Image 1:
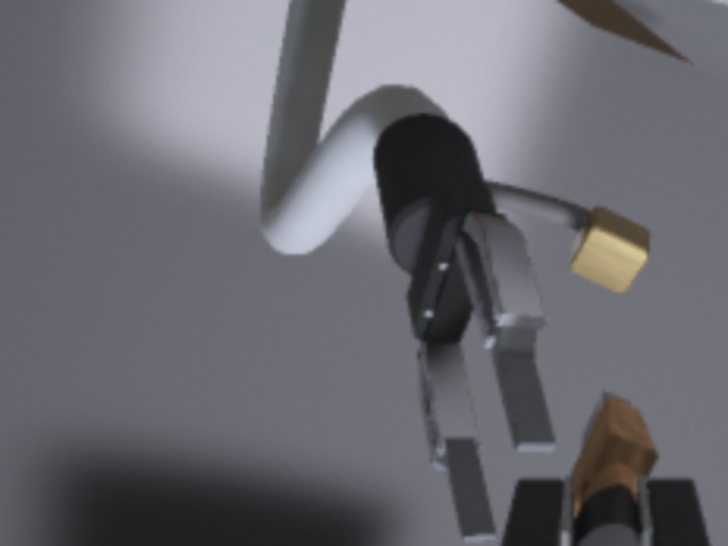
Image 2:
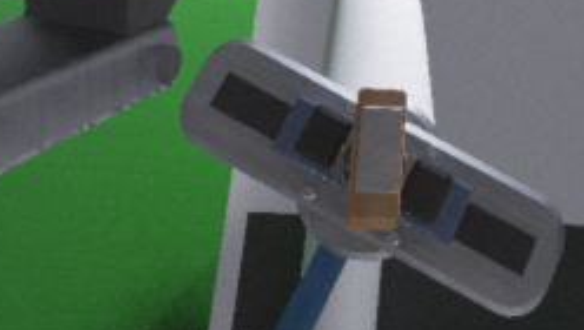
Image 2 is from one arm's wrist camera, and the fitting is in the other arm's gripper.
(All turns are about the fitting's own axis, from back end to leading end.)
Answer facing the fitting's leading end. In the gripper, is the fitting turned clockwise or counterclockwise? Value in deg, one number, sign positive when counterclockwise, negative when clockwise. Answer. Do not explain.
+24
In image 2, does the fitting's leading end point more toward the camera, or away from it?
toward
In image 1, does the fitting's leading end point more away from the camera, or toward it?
away
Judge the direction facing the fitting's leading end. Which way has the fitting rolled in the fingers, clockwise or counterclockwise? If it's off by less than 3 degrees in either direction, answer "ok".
counterclockwise
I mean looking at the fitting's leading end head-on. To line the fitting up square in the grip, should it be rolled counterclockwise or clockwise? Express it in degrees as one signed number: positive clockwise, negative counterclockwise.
+24
